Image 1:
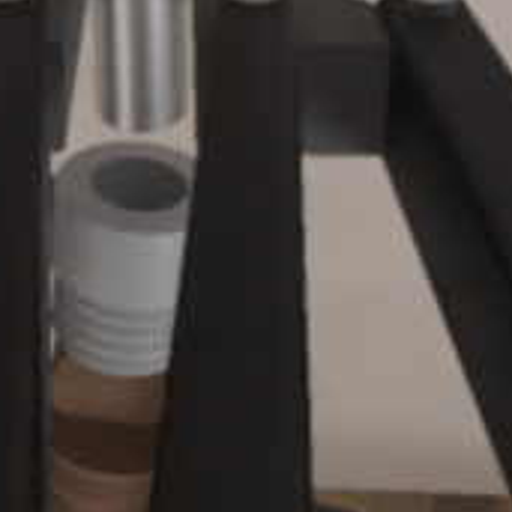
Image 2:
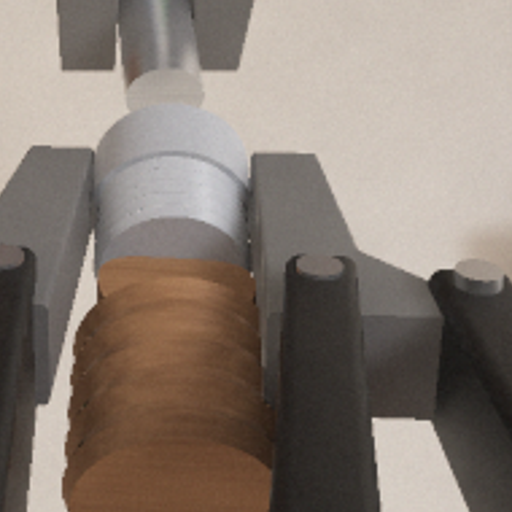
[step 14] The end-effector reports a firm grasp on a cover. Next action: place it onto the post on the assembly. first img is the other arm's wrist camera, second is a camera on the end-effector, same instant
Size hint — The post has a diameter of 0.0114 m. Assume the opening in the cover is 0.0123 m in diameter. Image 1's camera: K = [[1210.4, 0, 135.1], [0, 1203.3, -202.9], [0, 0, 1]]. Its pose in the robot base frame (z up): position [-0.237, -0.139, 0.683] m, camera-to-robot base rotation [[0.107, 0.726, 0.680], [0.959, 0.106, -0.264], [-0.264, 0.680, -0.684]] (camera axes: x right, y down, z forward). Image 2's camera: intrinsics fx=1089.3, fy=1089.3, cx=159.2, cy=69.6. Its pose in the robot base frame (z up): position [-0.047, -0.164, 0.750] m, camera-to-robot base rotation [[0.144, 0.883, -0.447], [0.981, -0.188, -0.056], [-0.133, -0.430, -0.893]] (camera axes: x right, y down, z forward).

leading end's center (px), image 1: [139, 183]
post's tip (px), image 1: [142, 101]
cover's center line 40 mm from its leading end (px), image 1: [110, 453]
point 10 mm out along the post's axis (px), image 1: [142, 167]
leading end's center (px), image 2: [170, 166]
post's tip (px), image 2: [165, 97]
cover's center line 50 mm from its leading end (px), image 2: [177, 486]
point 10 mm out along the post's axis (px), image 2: [171, 149]
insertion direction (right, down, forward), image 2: [-0.09, -0.69, 0.72]
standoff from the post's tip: 13 mm
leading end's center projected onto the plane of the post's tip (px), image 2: [161, 98]
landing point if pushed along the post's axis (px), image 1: [138, 100]
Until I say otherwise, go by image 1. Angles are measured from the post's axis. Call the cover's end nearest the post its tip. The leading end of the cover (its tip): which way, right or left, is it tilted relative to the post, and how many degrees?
Right, 6°
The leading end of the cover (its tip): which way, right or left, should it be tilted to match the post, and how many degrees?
Left, 6°
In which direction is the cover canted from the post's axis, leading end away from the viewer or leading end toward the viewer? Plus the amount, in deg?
away, 11°
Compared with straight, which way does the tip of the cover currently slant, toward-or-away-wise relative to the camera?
Away from the camera
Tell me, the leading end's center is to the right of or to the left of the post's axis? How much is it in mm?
0 mm
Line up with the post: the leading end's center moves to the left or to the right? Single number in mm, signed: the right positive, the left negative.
0
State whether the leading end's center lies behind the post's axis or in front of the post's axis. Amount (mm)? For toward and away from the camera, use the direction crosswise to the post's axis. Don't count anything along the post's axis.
0 mm
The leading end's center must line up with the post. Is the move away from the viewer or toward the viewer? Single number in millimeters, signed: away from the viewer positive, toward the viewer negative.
0
